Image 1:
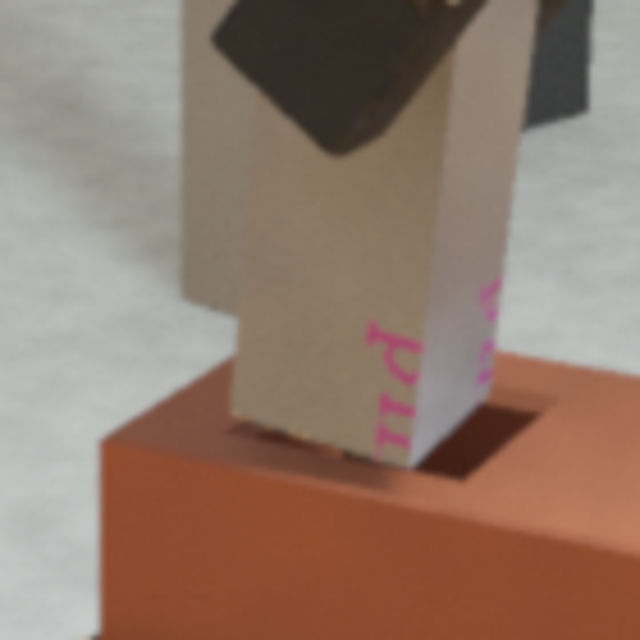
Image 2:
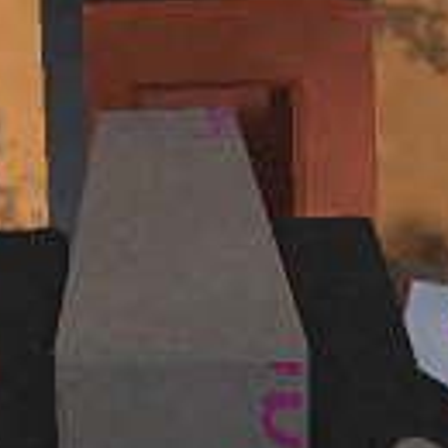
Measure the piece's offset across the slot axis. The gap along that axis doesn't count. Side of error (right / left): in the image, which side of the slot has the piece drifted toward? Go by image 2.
Left

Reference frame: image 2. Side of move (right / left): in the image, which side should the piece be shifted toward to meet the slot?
Right

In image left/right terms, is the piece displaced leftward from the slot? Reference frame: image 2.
Yes

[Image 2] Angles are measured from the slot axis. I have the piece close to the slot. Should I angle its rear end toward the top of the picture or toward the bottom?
Top

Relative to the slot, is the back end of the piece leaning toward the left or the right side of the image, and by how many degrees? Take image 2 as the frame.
Toward the left side, 3 degrees
